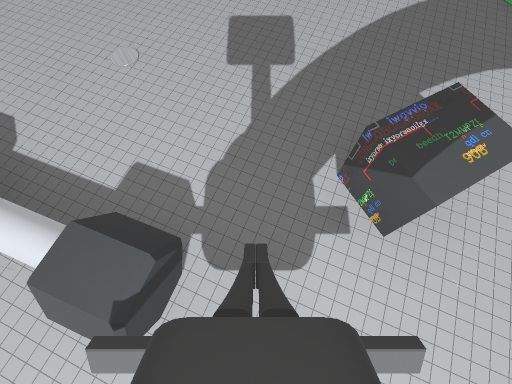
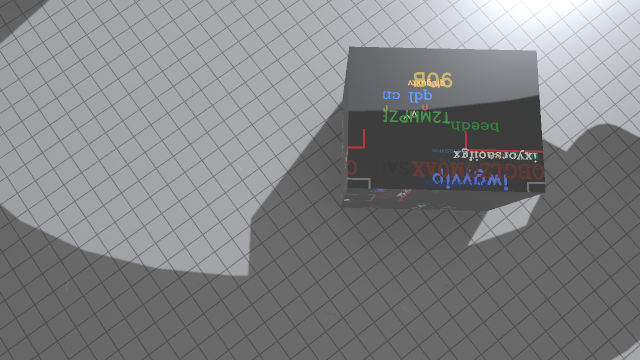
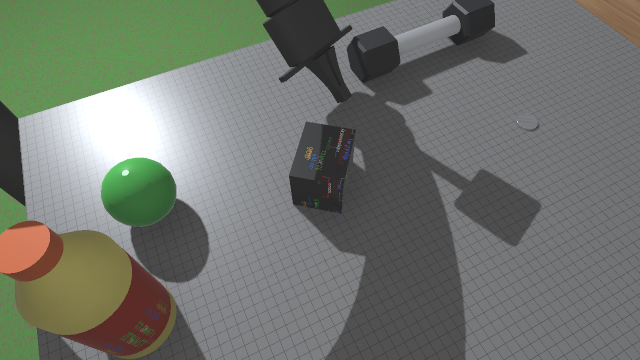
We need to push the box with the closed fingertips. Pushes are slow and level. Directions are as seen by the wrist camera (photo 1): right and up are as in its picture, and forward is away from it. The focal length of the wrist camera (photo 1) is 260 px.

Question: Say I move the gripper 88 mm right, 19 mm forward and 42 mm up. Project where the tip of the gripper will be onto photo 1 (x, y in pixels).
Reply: (392, 182)

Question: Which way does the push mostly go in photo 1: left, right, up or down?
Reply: right

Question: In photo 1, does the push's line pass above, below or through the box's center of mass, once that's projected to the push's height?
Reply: Through it

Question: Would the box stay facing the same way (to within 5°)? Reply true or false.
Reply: true

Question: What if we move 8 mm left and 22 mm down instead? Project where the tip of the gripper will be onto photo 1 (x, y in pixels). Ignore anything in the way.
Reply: (241, 293)

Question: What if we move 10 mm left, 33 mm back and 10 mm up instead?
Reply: (233, 251)

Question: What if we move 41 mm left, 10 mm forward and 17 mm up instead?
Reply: (188, 223)

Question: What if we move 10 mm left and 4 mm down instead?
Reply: (238, 262)
